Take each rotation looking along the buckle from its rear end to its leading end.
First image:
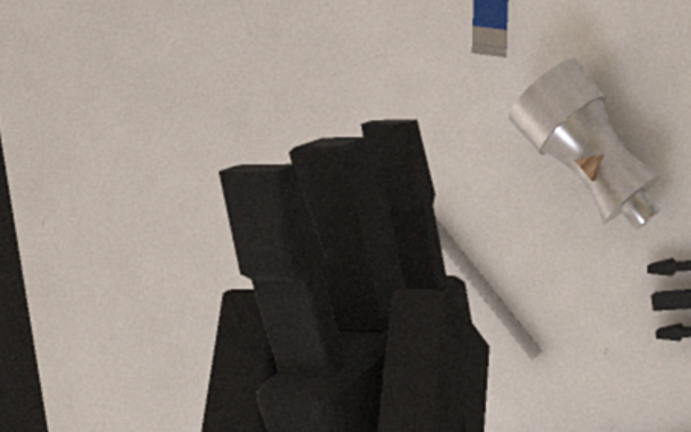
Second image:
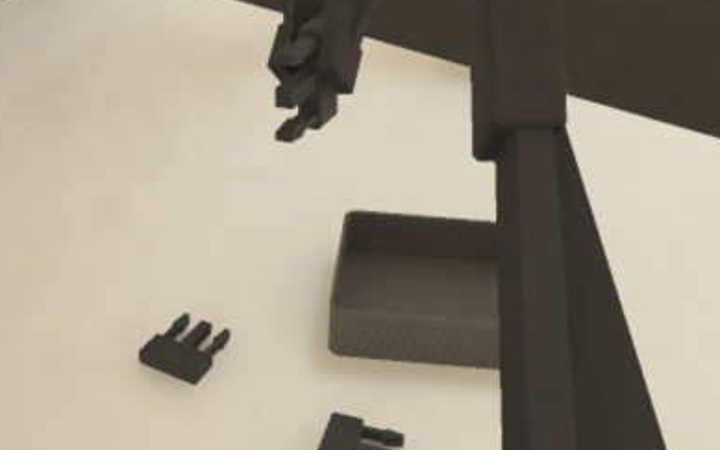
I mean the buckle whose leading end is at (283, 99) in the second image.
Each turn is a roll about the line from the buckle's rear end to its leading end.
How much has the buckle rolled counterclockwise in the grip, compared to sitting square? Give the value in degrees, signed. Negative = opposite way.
9.0
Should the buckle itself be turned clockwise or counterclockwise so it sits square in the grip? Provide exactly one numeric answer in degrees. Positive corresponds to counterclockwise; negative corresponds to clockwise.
-9.0
